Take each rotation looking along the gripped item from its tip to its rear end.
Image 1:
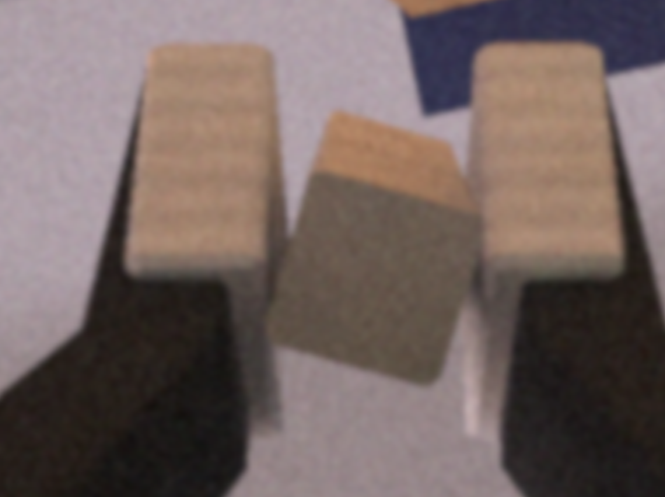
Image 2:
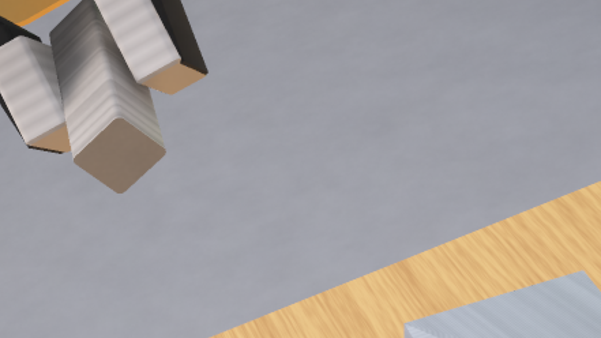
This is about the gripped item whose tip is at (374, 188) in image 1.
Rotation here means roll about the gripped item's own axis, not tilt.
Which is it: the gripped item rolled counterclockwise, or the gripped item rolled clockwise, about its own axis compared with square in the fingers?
Counterclockwise
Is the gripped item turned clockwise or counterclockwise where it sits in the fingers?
Counterclockwise
